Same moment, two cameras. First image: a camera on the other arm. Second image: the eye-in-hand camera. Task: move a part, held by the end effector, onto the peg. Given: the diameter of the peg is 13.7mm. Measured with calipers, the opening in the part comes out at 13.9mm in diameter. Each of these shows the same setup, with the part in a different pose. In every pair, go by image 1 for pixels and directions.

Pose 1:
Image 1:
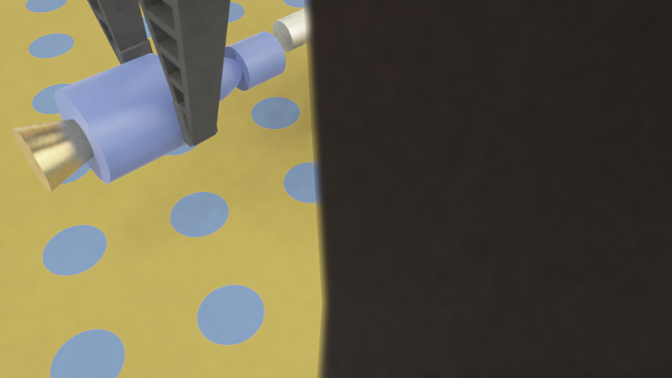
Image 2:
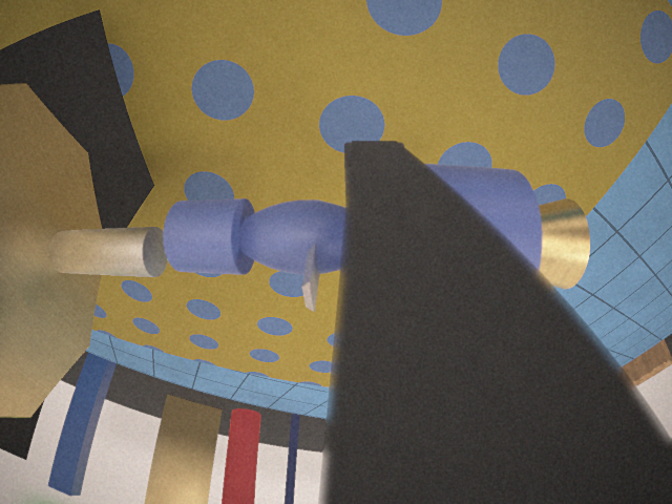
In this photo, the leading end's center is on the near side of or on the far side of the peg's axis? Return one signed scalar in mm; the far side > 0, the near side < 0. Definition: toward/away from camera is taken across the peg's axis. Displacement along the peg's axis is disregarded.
0.3

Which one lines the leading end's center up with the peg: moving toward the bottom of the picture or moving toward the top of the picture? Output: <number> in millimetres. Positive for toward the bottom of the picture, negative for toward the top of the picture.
-4.2
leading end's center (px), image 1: [271, 52]
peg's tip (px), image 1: [282, 36]
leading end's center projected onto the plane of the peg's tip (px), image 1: [286, 45]

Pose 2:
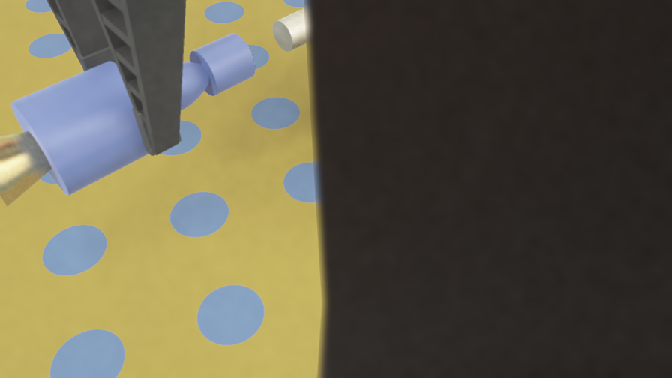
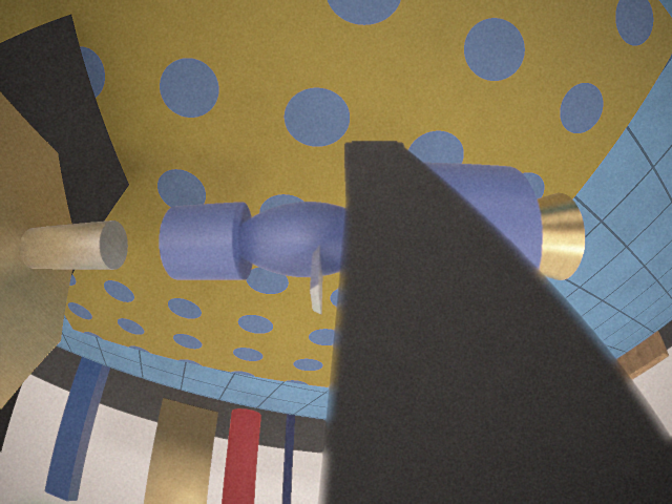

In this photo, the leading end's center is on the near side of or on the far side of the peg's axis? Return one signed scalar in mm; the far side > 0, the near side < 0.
0.0

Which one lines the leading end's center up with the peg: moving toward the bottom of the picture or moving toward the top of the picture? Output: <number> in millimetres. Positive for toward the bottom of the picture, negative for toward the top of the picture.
0.0
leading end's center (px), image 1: [241, 55]
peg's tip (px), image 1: [282, 36]
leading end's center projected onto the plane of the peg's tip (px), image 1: [282, 36]

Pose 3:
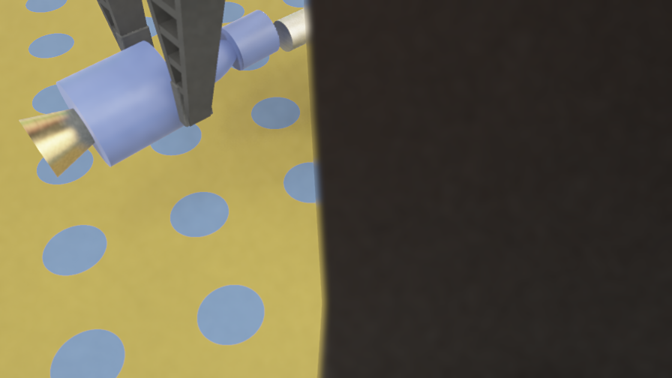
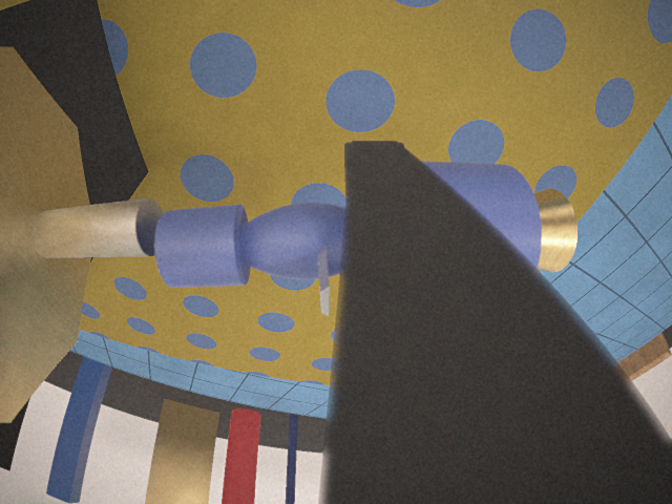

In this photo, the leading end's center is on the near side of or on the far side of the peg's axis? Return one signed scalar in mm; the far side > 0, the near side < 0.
4.6

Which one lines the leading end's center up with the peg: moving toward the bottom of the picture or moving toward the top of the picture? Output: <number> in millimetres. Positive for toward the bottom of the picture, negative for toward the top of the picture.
4.7
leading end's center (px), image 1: [266, 30]
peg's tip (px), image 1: [282, 36]
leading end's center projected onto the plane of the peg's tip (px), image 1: [272, 28]
